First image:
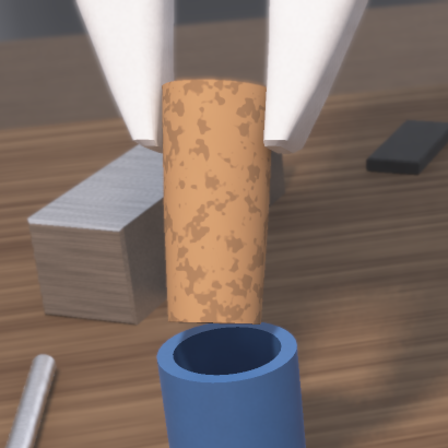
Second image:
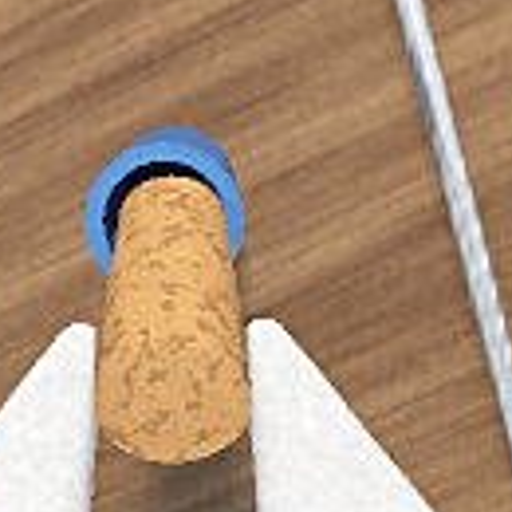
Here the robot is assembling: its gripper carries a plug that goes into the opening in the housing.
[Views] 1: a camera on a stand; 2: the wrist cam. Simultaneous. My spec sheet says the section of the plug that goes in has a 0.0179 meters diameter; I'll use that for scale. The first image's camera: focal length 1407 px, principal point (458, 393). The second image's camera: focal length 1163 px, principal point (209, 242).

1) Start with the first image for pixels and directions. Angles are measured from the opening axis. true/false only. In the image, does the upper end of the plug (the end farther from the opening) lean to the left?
false
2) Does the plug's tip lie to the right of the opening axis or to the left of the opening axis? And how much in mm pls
1.6 mm left
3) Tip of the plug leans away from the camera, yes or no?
No
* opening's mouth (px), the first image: (227, 350)
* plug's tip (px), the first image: (214, 323)
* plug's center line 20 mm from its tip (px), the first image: (216, 206)
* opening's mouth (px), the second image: (164, 221)
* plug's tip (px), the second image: (172, 221)
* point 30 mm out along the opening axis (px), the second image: (155, 251)
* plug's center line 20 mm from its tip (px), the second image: (172, 303)
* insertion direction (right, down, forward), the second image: [0.00, -0.14, 0.99]
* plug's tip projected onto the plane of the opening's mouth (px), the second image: (173, 217)
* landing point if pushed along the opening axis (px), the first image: (218, 351)
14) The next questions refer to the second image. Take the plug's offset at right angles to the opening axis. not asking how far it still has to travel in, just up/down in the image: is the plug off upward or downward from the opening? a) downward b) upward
b
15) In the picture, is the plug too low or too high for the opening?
It's too high in the picture.
